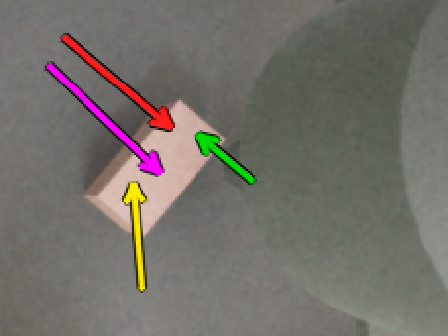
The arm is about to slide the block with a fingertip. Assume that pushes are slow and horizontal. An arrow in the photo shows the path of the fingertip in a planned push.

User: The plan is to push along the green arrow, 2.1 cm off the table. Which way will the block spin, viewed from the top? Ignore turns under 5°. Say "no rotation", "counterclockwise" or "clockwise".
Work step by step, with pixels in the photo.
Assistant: The push goes from (252, 180) to (199, 136).
In the photo, it goes mostly left.
The center of mass is at (150, 168). Projected to the push's height, it's at (156, 168).
The push's line passes above the center of mass.
Pushing left, above the center of mass, turns it counterclockwise.
Answer: counterclockwise
